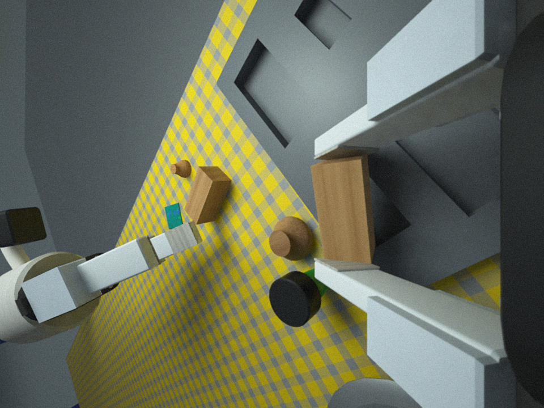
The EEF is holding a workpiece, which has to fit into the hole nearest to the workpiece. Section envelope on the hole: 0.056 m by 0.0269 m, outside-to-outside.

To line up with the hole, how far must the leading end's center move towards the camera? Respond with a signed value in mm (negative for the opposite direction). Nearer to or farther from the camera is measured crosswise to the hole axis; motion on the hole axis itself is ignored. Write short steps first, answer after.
Leading end at (349, 202), hole at (360, 200)
Gap along the axis ≈ 10.9 mm
Pushed straight in, it lands at (355, 200)
Its miss has a component of 4.8 px away from the camera
Scale that way ≈ 1.58 px/mm
Offset = 4.8 / 1.58 = 3.0 mm
=> 3.0
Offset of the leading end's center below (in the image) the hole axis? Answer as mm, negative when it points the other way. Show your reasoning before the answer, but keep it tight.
Leading end at (349, 202), hole at (360, 200)
Gap along the axis ≈ 10.9 mm
Pushed straight in, it lands at (355, 200)
Its miss has a component of 1.5 px up in the image
Scale that way ≈ 1.6 px/mm
Offset = 1.5 / 1.6 = 0.9 mm
=> -0.9
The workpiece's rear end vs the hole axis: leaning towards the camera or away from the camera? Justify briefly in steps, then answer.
Leading end at (349, 202)
20 mm back along its center line: (342, 213)
If it were straight, that would be at (334, 207)
The difference has a component of 4.7 px towards the camera
At about 1.76 px/mm, that's 4.7 / 1.76 = 2.7 mm
Its rear end leans asin(2.7 / 20) = 8° that way, so its leading end points away from the camera
=> Towards
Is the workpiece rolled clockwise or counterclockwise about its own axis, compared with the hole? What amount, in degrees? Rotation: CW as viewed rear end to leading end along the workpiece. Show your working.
Across its leading end, its midline runs from (328, 204) to (371, 201)
Matched to the hole, that would run from (334, 215) to (365, 189)
So it's rolled about 37° clockwise
=> Clockwise, 37°
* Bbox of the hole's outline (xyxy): [319, 152, 411, 249]
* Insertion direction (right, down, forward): [0.63, -0.13, 0.77]
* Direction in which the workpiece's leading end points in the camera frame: [0.45, -0.29, 0.84]
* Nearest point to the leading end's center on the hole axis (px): (354, 202)
